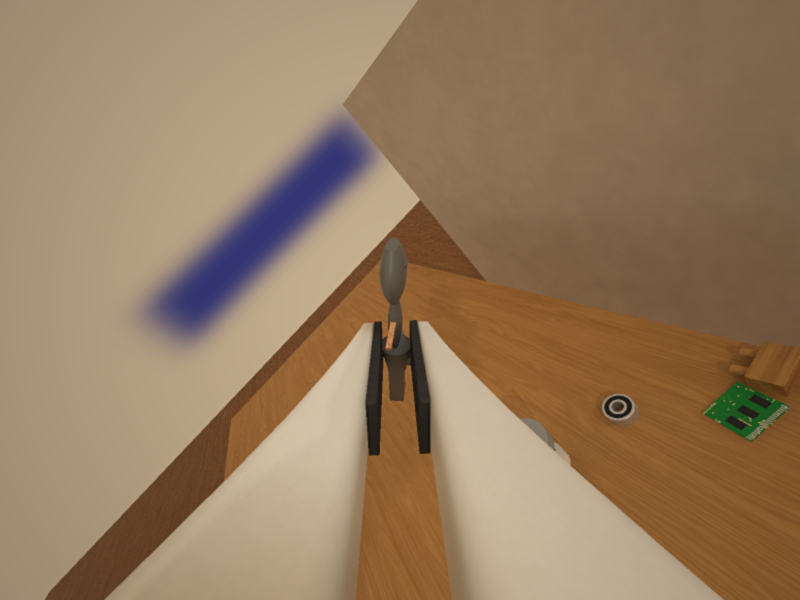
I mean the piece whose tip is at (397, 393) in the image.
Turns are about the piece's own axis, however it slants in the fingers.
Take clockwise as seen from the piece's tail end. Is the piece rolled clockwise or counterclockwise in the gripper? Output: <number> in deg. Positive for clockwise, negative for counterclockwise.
+7

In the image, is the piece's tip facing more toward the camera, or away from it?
away

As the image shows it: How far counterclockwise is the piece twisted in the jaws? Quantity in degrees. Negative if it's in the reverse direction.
-7
